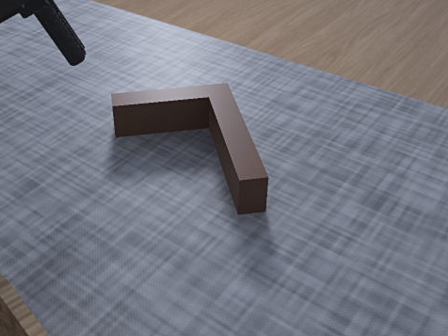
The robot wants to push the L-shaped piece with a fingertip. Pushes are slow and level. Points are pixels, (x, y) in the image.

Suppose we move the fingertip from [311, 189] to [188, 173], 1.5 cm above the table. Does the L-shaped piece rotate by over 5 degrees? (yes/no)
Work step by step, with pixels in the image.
In the image, it goes mostly left.
The center of mass is at [203, 129].
The push's line passes below the center of mass.
Pushing left, below the center of mass, turns it clockwise.
Answer: yes
